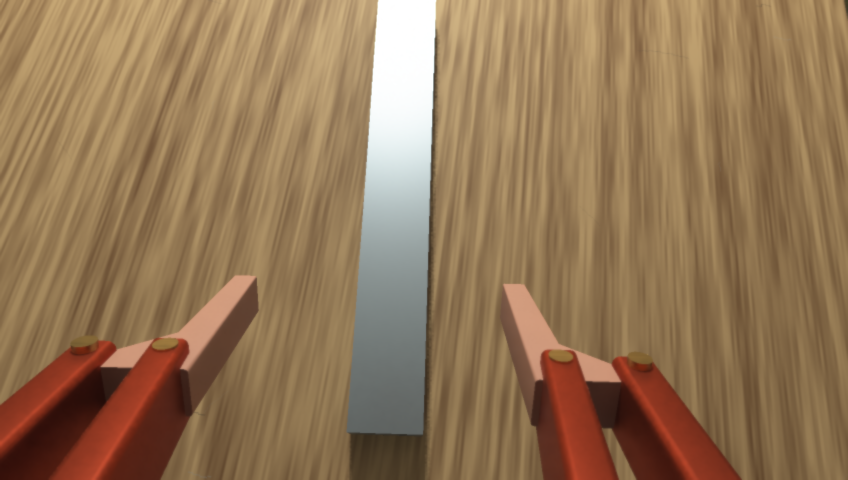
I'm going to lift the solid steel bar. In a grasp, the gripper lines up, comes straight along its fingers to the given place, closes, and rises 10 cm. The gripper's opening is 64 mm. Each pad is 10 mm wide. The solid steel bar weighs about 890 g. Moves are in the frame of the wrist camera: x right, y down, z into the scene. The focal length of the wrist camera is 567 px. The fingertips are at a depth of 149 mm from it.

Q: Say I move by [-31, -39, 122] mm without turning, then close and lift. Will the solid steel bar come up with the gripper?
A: No.
